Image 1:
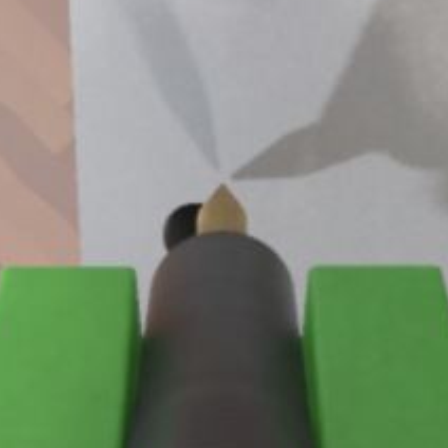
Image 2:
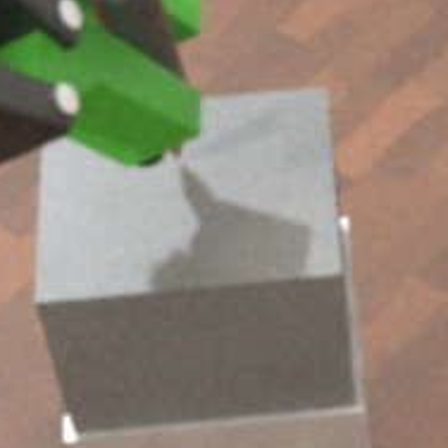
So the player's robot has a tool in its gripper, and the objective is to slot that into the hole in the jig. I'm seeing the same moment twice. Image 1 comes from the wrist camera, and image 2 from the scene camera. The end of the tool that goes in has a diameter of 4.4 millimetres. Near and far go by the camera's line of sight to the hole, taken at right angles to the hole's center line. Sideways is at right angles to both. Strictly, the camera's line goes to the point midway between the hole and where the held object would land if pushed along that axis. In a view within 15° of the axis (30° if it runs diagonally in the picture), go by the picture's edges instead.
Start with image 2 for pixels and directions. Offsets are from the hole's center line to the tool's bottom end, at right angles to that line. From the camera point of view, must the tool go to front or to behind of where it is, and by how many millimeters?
To behind, 3.6 mm
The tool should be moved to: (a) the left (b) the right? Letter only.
a
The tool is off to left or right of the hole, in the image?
Right
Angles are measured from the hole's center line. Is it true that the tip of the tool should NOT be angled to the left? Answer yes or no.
no
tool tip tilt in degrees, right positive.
4
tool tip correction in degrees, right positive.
-4
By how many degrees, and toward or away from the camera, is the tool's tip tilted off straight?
9 degrees, away from the camera.
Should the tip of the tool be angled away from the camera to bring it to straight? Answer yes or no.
no
